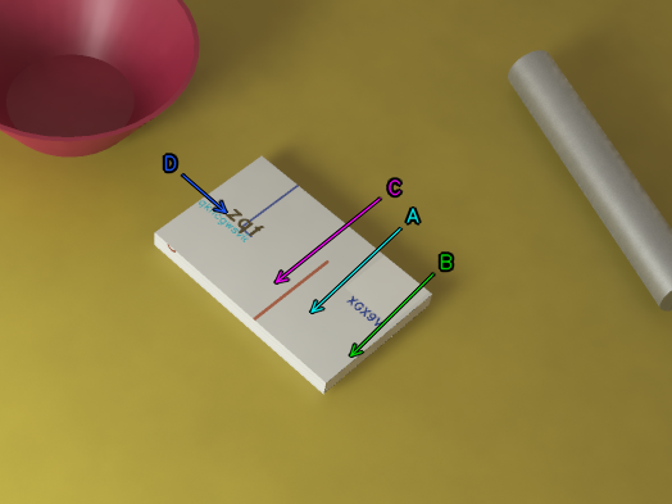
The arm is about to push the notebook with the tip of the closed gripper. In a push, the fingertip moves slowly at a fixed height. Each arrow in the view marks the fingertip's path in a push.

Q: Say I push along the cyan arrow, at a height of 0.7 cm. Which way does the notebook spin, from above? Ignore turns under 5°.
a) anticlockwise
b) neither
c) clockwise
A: c
